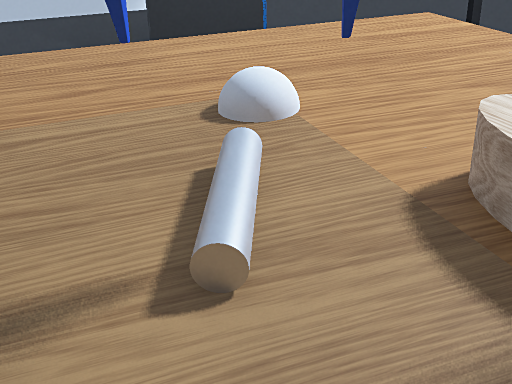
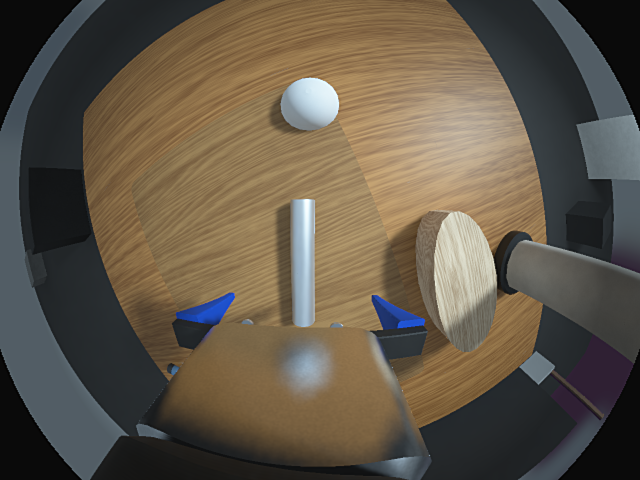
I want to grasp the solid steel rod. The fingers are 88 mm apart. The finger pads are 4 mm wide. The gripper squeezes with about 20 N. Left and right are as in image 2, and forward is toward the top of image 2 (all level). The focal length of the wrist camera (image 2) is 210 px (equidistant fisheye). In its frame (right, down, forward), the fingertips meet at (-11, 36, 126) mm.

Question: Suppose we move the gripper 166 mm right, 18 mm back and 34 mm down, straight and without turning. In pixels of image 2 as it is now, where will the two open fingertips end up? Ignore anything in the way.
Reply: (441, 293) and (502, 284)

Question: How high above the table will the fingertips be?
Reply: 50 mm

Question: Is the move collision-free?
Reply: Yes.

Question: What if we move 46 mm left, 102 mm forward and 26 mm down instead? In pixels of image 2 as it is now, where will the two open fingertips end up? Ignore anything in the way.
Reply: (191, 153) and (300, 142)

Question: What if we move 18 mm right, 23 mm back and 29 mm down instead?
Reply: (272, 308) and (382, 307)

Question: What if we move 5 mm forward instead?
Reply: (233, 287) and (372, 289)

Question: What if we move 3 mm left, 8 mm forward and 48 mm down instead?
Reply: (251, 263) and (355, 264)

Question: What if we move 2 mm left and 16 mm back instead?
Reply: (235, 316) and (367, 319)

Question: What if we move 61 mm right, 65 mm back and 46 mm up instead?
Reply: (329, 421) and (456, 398)

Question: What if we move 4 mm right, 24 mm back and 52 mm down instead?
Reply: (262, 296) and (360, 297)

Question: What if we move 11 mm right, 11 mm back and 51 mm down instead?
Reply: (268, 283) and (368, 284)
